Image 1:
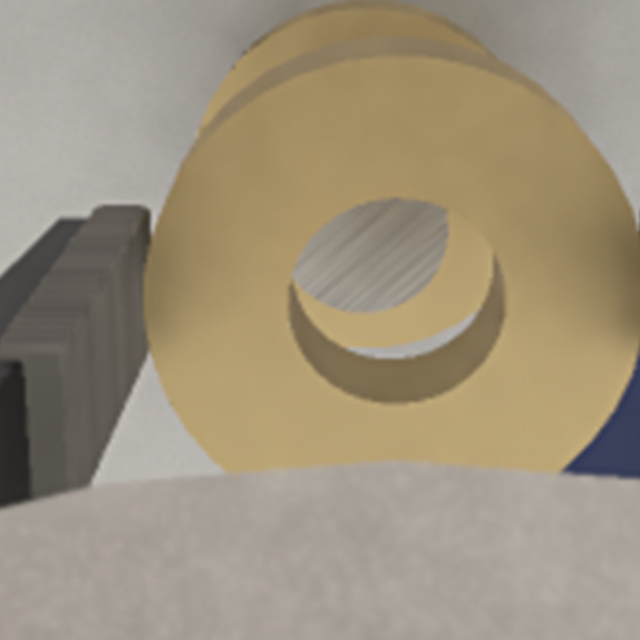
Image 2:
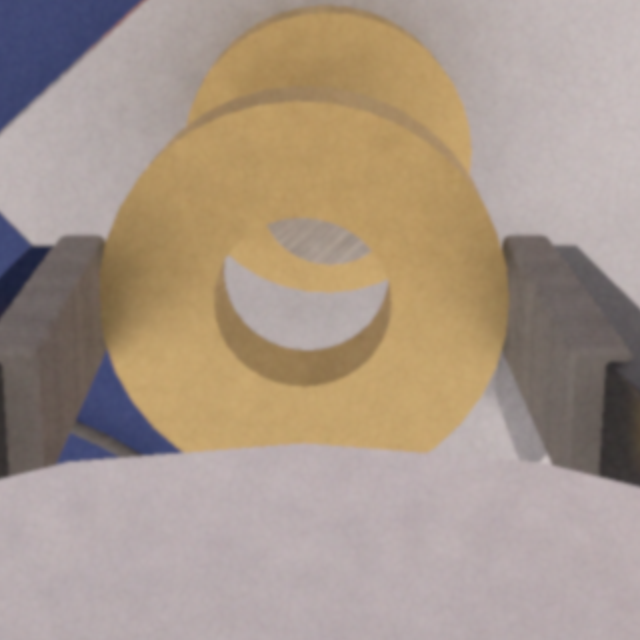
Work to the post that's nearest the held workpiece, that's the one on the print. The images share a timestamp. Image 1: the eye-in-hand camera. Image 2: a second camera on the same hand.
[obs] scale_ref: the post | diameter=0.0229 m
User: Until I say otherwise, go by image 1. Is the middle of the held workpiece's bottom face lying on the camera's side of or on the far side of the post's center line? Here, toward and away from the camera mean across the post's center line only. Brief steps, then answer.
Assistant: Image 1: leading end at [392, 264], post at [362, 232]
Image 2: leading end at [306, 272], post at [330, 198]
Let g be the gap along the axis, d the offset away from image 1's camera, and s the offset to the right in image 1
s ≈ 3.9 mm
In image 1 it looks 3.4 mm out along the axis: 0.28 g + 0.96 d - 0.04 s = 3.4
In image 2 it looks 10.2 mm out along the axis: 0.28 g - 0.95 d - 0.12 s = 10.2
Solving: g = 25.5 mm, d = -3.7 mm
Answer: Camera's side
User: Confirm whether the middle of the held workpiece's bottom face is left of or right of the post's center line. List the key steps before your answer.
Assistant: Leading end at [392, 264], post at [362, 232]
Gap along the axis ≈ 25.3 mm
Pushed straight on, it lands at [393, 206]
Its miss has a component of 28.9 px right
Scale that way ≈ 7.49 px/mm
Offset = 28.9 / 7.49 = 3.9 mm
Answer: Right
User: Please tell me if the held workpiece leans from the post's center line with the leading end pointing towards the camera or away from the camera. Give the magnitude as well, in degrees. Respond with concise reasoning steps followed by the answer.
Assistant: If it were straight, the held workpiece would be seen about 18° from end-on
It's seen about 19° from end-on
Its back end leans 19 - 18 = 1° away from the camera, so its leading end points towards the camera
Answer: Towards, 1 degree
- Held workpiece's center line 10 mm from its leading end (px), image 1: [396, 294]
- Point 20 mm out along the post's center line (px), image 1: [359, 278]
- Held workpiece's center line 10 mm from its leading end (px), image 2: [303, 296]
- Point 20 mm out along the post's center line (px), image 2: [333, 237]
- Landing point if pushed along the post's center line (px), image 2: [305, 219]
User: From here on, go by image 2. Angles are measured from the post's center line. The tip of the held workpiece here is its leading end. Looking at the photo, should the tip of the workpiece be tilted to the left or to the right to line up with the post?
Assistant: To the left.
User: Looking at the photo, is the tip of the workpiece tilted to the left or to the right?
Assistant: To the right.
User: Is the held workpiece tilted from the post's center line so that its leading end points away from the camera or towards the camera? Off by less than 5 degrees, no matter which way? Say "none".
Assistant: none
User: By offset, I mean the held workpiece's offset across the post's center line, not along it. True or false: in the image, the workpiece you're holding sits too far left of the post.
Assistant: True
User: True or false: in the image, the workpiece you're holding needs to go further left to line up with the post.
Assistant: False
